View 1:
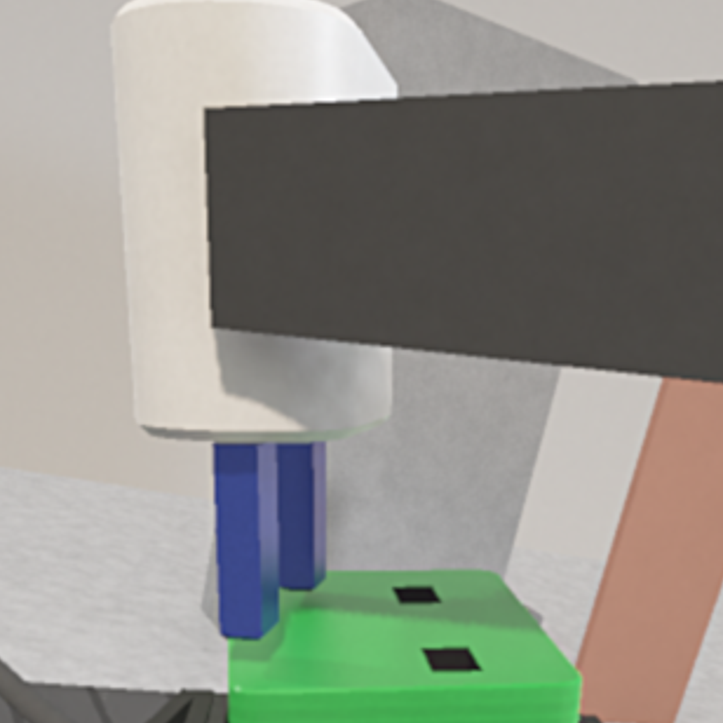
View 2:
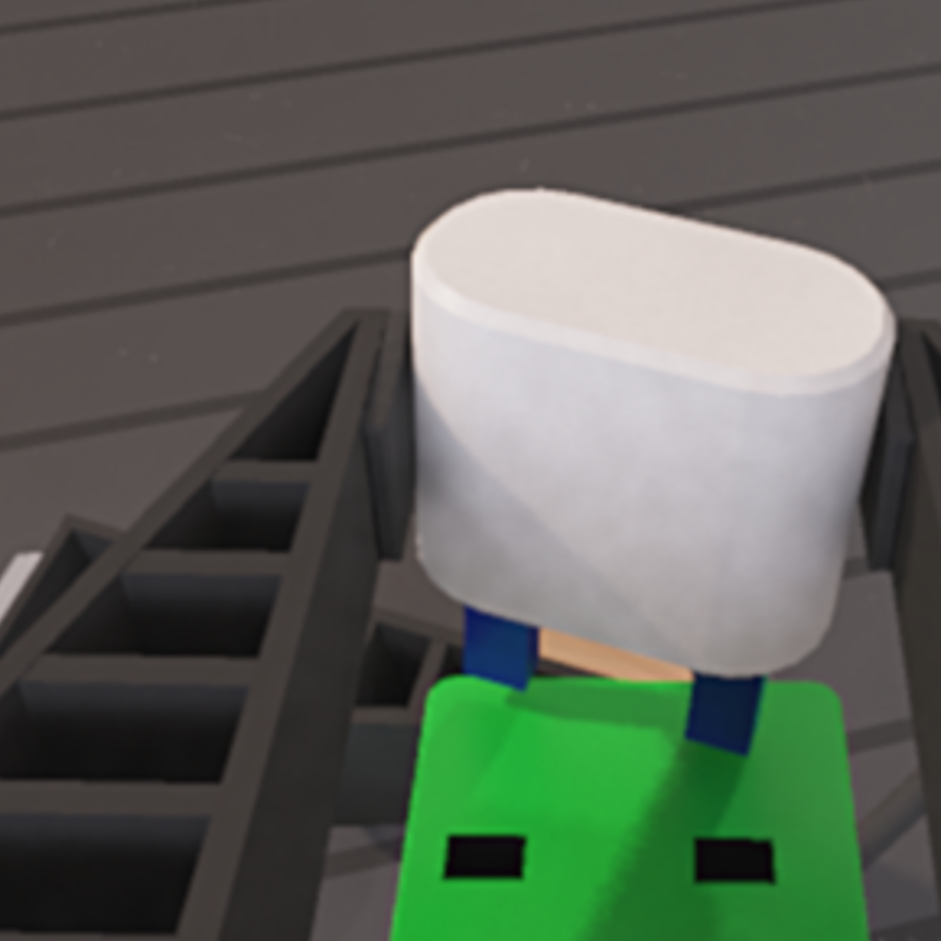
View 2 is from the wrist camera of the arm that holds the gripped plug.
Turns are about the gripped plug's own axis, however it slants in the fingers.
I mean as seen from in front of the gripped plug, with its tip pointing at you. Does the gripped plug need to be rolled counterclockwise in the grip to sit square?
No
